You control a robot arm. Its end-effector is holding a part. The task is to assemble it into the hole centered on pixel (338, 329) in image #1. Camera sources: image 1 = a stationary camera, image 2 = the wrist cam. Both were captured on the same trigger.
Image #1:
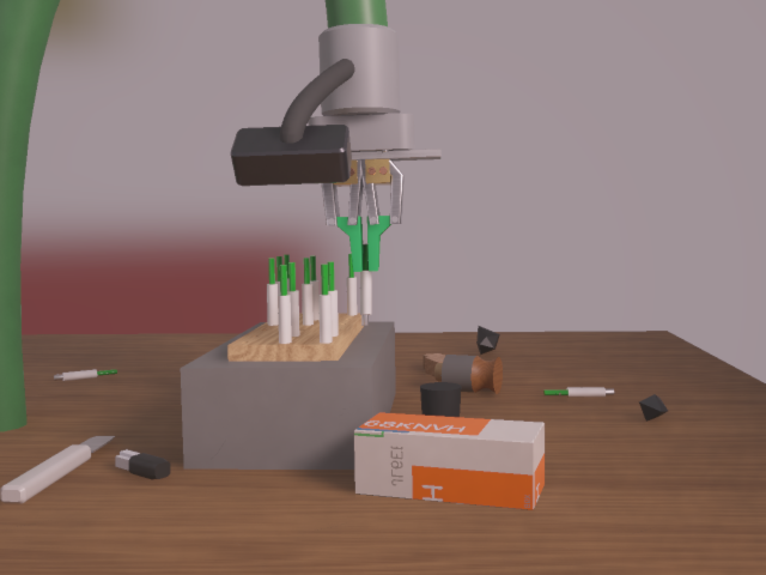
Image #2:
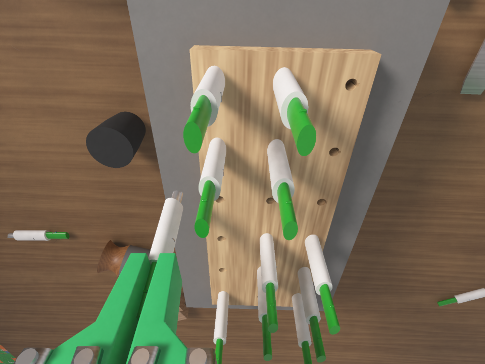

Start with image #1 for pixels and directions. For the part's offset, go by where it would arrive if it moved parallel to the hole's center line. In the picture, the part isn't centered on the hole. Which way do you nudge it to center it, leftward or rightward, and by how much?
Leftward, 20.0 mm
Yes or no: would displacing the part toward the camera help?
No
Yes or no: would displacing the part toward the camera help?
No
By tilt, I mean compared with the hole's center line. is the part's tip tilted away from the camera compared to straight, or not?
no
